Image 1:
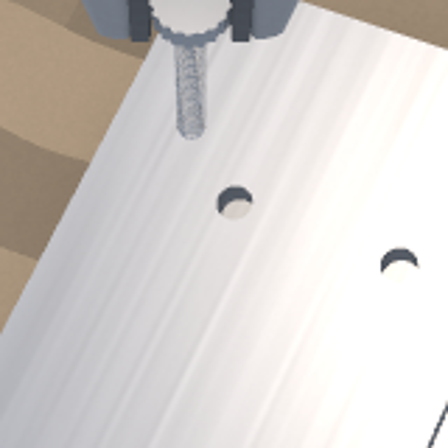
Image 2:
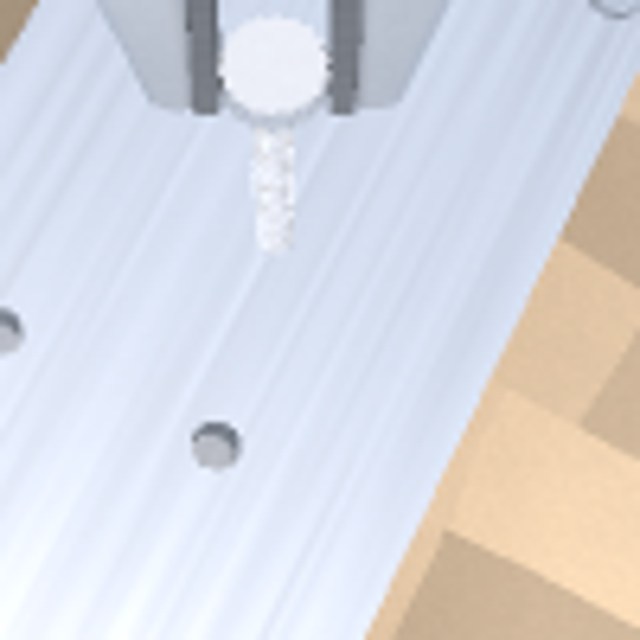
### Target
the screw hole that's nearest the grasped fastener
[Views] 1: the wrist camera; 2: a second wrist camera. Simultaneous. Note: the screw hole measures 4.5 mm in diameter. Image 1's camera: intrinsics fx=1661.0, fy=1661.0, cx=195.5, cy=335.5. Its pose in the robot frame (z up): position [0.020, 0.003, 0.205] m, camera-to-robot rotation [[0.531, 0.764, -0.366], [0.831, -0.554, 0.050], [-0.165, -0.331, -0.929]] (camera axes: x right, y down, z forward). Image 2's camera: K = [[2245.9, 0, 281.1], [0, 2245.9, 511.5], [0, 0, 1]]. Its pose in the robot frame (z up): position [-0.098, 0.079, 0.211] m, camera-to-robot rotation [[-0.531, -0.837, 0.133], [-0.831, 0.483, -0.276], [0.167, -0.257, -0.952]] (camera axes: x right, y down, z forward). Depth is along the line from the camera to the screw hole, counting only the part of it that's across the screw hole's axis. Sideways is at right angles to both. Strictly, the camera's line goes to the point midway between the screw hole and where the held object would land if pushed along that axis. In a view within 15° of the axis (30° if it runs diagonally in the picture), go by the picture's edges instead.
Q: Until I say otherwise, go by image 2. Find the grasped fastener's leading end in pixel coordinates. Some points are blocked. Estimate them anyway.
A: (274, 237)
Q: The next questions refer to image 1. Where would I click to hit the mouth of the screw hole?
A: (234, 202)
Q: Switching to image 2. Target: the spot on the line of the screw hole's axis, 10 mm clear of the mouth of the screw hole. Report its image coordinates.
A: (233, 412)
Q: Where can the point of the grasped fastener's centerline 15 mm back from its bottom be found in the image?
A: (274, 147)
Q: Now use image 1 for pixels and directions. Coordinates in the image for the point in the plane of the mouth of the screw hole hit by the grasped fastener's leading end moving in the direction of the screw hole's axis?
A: (237, 251)
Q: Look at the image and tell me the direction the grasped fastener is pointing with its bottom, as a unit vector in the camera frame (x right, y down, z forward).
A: [0.00, 0.30, 0.95]
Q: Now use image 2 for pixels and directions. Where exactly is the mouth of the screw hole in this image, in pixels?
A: (216, 445)
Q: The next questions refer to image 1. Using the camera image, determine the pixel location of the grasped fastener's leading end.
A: (191, 126)
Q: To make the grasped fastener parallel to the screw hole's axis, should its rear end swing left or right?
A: Left
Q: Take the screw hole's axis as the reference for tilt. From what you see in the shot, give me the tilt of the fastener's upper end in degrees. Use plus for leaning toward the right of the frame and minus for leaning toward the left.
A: 8°
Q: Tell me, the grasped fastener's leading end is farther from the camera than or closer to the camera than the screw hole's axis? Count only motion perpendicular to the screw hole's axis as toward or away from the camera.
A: Closer
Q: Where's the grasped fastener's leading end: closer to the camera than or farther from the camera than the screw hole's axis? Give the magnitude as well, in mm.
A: 6.2 mm closer
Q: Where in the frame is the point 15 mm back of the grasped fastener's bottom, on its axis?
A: (190, 59)
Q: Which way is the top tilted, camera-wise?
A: Toward the camera.
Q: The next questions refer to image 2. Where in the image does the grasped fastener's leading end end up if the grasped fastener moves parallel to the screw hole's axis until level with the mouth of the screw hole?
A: (213, 377)
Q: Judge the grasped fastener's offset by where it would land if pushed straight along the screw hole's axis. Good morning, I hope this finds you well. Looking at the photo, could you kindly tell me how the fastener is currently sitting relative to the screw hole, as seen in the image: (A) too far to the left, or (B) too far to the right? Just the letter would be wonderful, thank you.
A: A
